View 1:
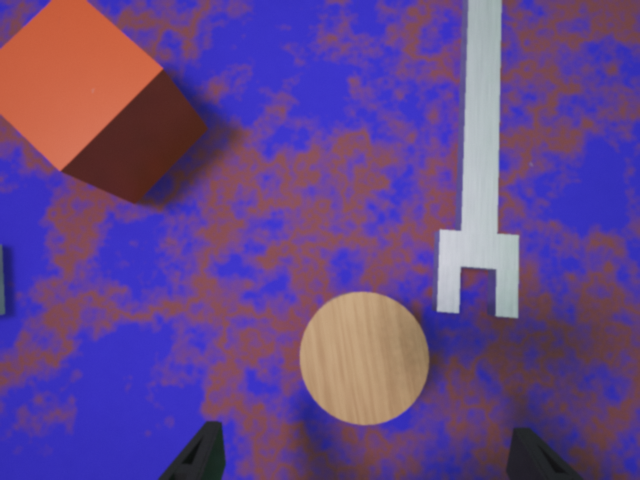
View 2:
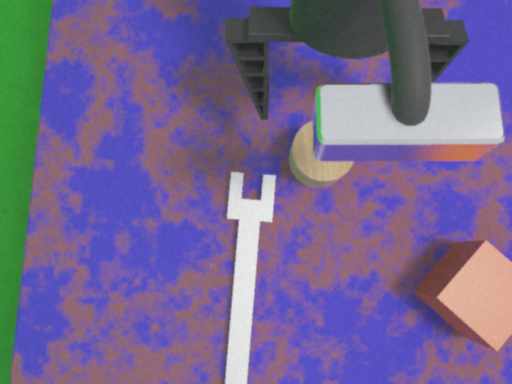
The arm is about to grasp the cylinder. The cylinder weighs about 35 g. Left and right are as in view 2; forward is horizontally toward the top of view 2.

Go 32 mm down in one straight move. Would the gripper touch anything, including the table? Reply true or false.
false
